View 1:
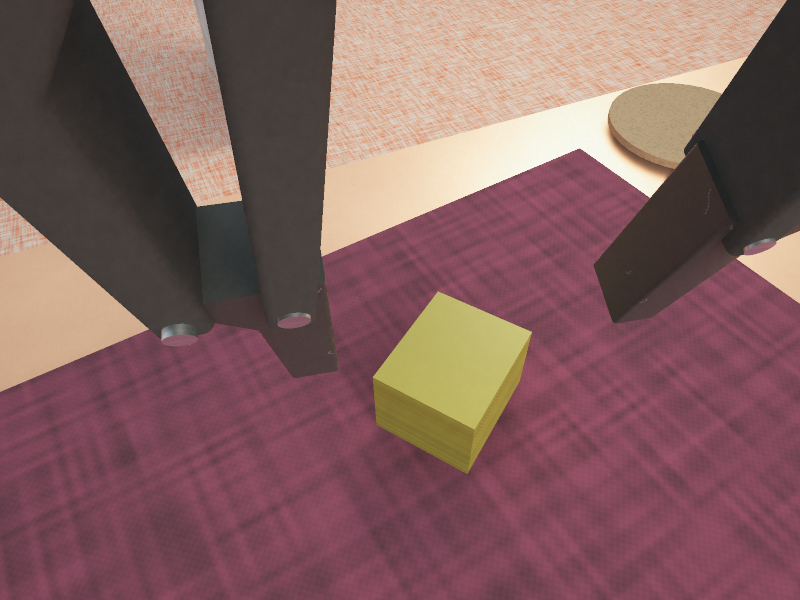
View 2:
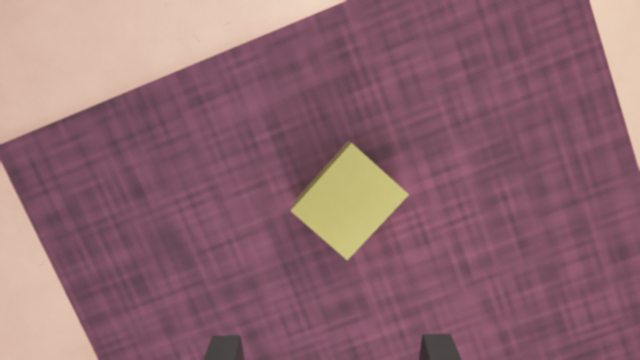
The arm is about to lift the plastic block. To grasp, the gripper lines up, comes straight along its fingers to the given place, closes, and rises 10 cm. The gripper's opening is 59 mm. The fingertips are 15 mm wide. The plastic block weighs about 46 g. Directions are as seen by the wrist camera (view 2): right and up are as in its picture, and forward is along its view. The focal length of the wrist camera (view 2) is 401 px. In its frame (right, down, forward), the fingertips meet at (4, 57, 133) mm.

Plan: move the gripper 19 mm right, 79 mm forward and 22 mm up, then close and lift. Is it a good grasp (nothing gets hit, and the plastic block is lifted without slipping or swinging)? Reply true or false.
false

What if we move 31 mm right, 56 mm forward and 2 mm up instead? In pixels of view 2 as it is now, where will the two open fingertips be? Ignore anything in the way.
(331, 295) and (457, 294)

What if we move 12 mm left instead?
(207, 350) and (383, 349)
